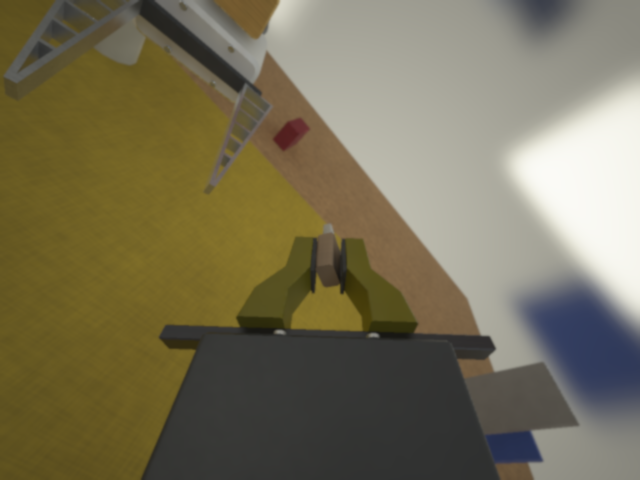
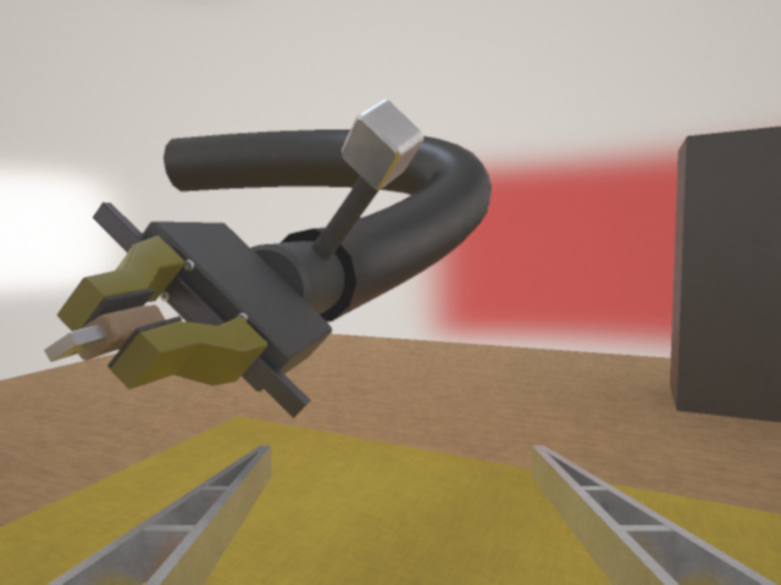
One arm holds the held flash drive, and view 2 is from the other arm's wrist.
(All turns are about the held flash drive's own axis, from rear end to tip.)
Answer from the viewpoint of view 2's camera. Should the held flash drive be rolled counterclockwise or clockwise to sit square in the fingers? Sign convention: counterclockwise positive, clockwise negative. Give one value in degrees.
+17

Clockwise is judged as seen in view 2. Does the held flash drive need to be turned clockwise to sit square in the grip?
no

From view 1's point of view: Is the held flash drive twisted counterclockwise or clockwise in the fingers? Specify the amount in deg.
counterclockwise, 17°

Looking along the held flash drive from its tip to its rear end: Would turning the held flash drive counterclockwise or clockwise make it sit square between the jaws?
counterclockwise
